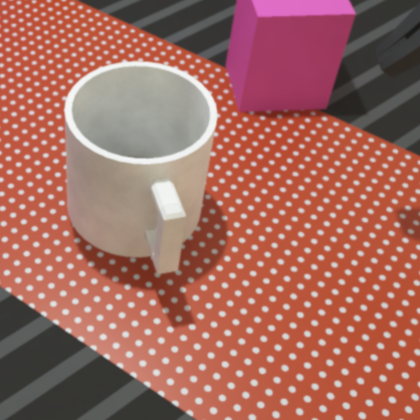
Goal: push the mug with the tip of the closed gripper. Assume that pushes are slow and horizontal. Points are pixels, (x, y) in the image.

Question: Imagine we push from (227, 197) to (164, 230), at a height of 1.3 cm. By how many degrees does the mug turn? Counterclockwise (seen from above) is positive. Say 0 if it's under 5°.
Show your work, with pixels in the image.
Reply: In the image, it goes mostly left.
The center of mass is at (139, 174). Projected to the push's height, it's at (137, 197).
The push's line passes below the center of mass.
Pushing left, below the center of mass, turns it clockwise.
Answer: -24
